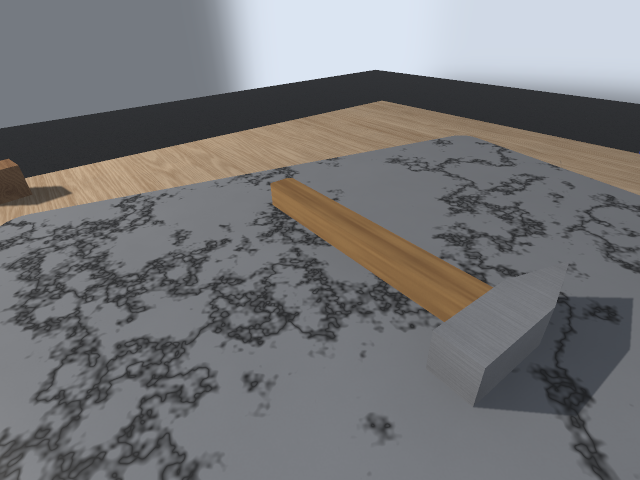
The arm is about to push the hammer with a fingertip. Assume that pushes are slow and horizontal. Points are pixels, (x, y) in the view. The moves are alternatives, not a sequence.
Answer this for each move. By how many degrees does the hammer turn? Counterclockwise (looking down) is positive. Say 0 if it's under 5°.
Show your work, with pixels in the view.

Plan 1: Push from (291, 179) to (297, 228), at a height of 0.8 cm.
Center of mass: (479, 311)
Looking along the push, its line passes 7.5 cm right of the center of mass.
Pushing on the right turns it counterclockwise.
Answer: 16

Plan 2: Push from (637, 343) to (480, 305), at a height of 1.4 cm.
Center of mass: (479, 311)
The line of the push goes through the center of mass.
That leaves almost no lever to turn it.
Answer: 0
